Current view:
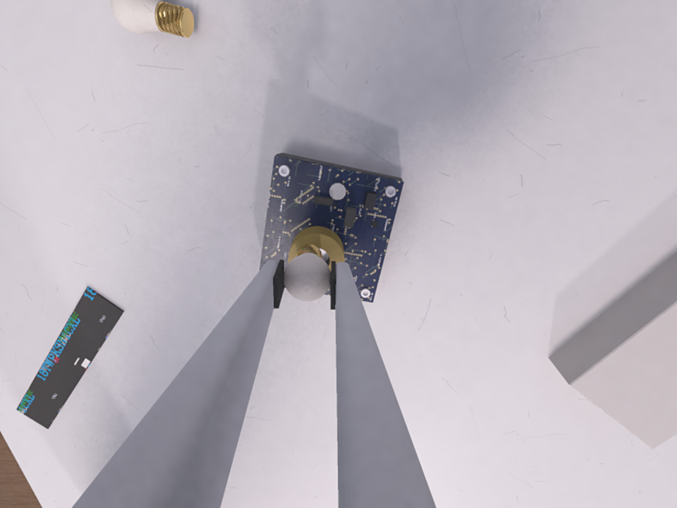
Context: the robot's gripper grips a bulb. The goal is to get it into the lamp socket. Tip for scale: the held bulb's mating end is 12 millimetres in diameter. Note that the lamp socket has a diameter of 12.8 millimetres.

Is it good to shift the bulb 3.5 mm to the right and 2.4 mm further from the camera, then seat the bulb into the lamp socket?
Yes. It's already straight, so go ahead.
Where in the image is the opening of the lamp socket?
[316, 260]
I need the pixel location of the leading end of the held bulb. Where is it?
[309, 255]
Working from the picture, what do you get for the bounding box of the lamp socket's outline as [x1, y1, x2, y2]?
[302, 248, 329, 273]
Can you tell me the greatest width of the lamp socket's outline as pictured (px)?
27 px
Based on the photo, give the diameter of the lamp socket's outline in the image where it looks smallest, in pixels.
25 px
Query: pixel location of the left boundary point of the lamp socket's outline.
[302, 259]
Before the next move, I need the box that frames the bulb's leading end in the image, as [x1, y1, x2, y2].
[297, 243, 321, 266]
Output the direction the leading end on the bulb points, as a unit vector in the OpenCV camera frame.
[-0.04, -0.36, 0.93]
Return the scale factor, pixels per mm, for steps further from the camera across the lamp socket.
2.0
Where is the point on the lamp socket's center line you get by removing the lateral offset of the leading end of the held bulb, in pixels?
[316, 261]
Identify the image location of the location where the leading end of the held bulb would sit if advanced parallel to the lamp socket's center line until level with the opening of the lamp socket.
[309, 255]
